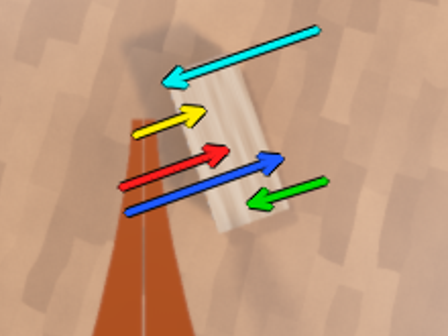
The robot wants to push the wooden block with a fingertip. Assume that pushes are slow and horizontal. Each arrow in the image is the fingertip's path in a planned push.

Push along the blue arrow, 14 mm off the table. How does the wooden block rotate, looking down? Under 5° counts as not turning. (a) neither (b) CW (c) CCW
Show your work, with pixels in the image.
The push goes from (128, 212) to (278, 158).
In the image, it goes mostly right.
The center of mass is at (223, 137).
The push's line passes below the center of mass.
Pushing right, below the center of mass, turns it counterclockwise.
Answer: c
